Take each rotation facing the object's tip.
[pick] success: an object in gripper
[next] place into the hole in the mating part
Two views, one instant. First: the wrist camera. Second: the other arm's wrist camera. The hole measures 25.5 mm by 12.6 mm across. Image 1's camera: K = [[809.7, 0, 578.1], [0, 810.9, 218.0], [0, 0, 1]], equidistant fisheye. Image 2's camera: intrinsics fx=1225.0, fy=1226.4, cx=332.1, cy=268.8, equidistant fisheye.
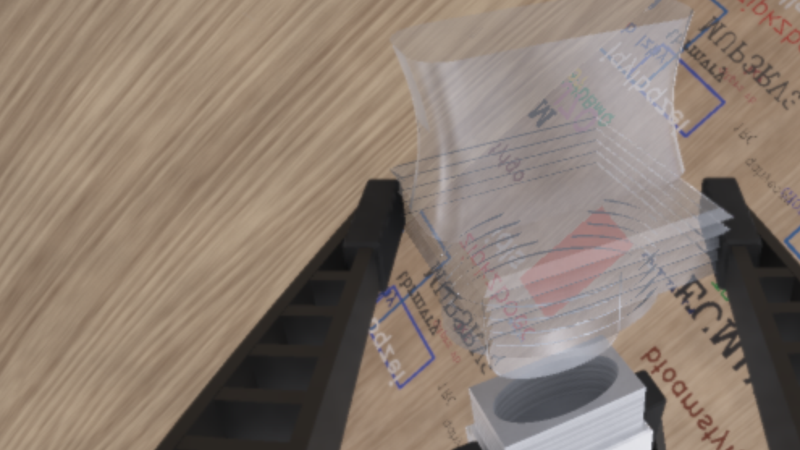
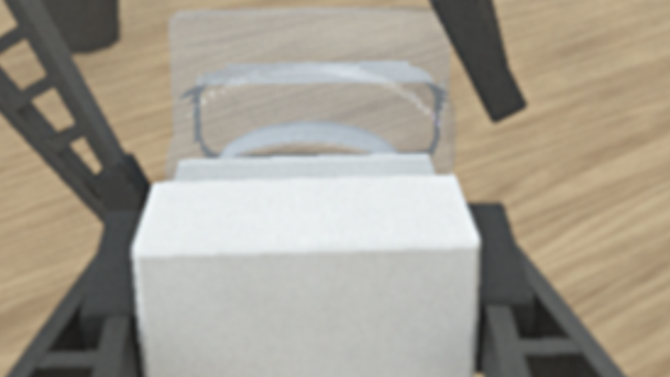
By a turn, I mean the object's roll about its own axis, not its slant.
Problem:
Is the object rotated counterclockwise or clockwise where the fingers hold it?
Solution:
Clockwise
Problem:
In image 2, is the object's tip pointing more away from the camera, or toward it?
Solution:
Toward
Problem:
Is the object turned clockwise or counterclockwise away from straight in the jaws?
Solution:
Clockwise
